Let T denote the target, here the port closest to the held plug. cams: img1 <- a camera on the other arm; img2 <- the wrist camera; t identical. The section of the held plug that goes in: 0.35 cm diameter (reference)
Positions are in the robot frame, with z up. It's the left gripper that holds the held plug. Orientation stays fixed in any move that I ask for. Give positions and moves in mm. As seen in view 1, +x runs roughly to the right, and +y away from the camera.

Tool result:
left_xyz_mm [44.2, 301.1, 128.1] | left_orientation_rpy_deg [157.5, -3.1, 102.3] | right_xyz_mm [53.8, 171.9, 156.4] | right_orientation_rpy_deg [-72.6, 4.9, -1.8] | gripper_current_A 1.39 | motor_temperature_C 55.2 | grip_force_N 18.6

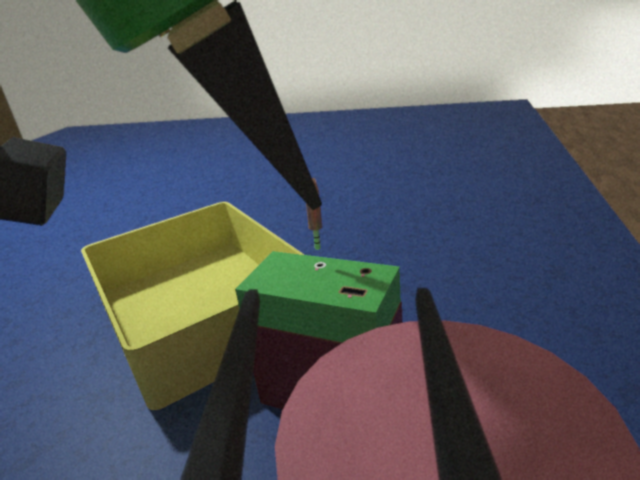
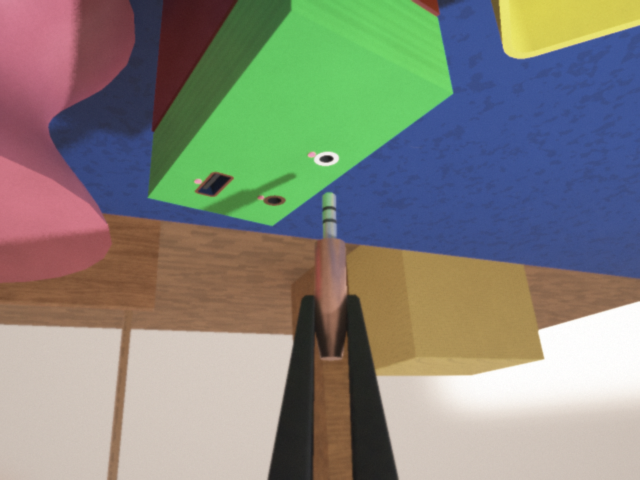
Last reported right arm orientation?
[-72.6, 4.9, -1.8]
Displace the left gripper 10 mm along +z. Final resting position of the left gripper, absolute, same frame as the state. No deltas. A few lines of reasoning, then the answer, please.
Now at [44.2, 301.1, 128.1]
Move by [0.0, 0.0, 10.0]
x: 44.2 + 0.0 = 44.2
y: 301.1 + 0.0 = 301.1
z: 128.1 + 10.0 = 138.1
So: [44.2, 301.1, 138.1]
